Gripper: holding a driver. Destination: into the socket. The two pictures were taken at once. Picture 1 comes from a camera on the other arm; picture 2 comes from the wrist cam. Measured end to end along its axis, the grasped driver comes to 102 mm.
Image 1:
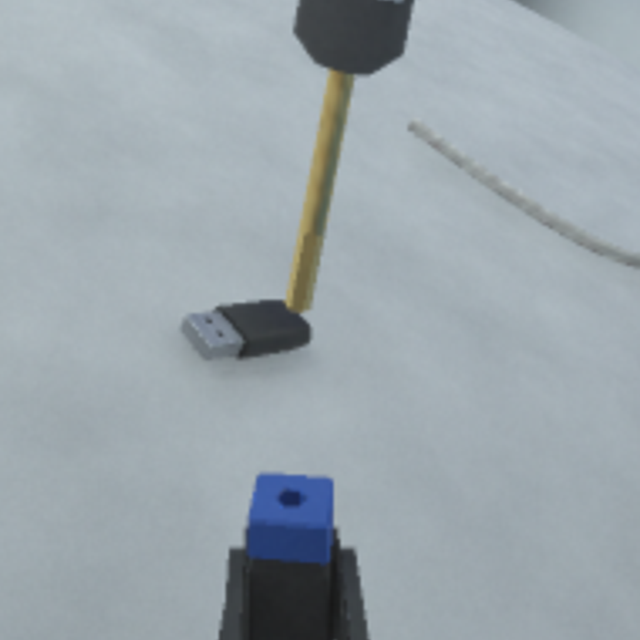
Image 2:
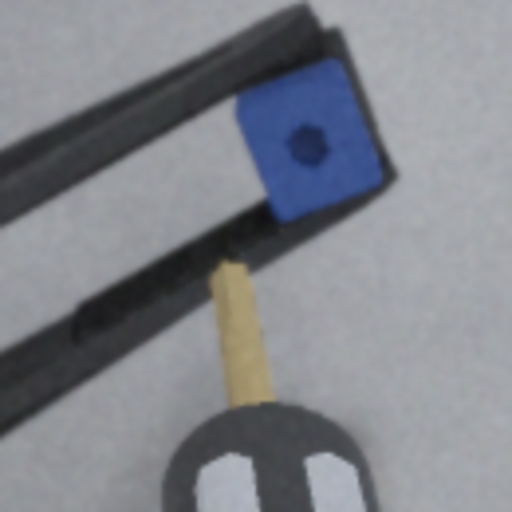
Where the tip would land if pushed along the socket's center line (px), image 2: [247, 191]
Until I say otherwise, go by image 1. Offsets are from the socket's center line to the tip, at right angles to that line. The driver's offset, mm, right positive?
0.9 mm
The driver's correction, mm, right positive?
-0.9 mm
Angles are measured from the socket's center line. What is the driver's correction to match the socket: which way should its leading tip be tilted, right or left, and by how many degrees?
Right, 11 degrees
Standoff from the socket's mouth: 29.2 mm
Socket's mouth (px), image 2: [308, 147]
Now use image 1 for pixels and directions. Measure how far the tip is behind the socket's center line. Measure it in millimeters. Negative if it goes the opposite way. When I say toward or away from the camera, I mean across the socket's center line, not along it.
-6.6
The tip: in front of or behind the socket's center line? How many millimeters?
In front, 6.6 mm
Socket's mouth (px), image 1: [291, 497]
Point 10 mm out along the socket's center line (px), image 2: [306, 173]
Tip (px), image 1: [297, 307]
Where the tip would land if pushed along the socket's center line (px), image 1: [299, 532]
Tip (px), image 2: [231, 280]
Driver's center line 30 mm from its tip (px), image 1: [342, 71]
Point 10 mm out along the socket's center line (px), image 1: [291, 424]
